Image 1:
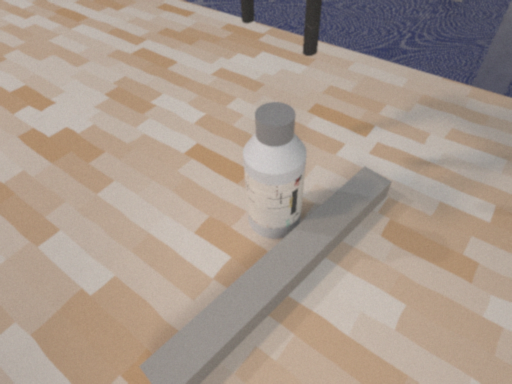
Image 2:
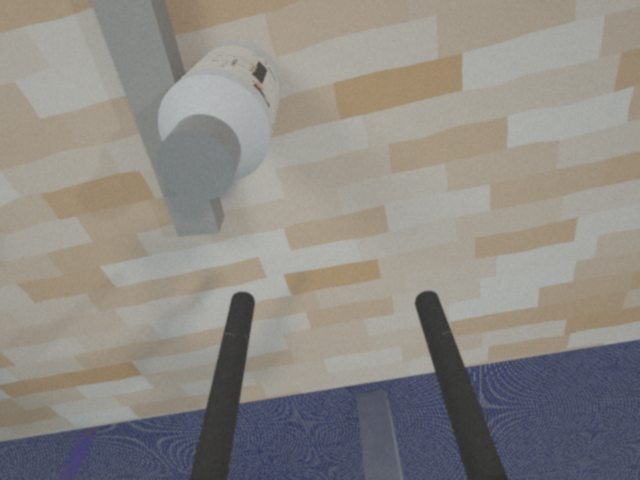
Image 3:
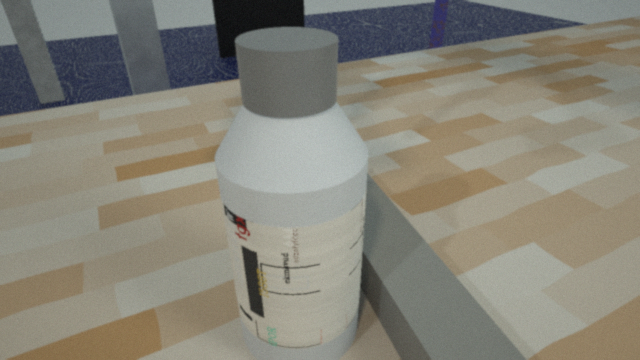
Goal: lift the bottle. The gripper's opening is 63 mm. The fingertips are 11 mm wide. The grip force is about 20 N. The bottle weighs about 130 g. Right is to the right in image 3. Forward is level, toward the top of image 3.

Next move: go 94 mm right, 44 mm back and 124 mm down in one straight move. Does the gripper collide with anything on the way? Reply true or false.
true
